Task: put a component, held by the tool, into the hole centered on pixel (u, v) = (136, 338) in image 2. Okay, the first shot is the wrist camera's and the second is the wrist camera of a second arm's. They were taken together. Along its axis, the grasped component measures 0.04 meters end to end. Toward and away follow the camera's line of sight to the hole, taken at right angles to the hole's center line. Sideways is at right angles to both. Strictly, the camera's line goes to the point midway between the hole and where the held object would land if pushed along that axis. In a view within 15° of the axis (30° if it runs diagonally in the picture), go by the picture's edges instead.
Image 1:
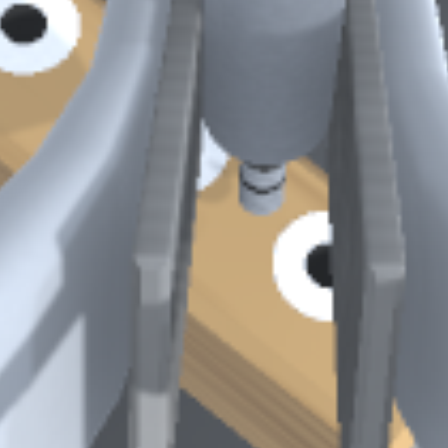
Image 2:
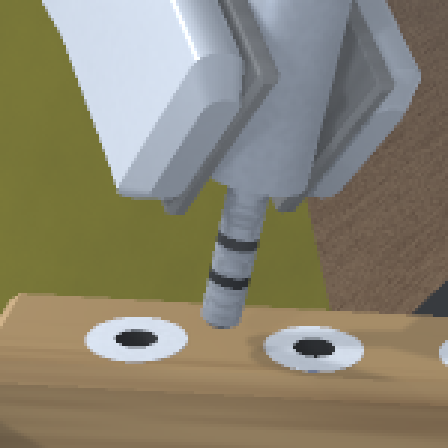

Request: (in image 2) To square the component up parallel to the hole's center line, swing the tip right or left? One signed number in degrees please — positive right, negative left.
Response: 10
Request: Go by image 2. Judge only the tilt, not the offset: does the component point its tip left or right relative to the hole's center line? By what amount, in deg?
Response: 10° left
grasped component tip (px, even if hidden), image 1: [261, 198]
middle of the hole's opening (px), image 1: [328, 265]
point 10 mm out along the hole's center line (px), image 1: [357, 222]
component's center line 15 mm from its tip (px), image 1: [267, 102]
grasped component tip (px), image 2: [219, 322]
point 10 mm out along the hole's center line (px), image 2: [134, 233]
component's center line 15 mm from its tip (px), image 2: [254, 162]
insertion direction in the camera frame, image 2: [-0.07, 0.87, 0.49]
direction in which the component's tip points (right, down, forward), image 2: [-0.25, 0.85, 0.47]
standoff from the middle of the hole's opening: 2 mm
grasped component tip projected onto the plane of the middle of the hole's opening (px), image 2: [219, 343]
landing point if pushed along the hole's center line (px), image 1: [256, 208]
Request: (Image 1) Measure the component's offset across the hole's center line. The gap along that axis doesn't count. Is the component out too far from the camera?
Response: Yes
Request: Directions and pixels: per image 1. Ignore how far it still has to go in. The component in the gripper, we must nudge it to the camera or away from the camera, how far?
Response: To the camera, 1 mm.
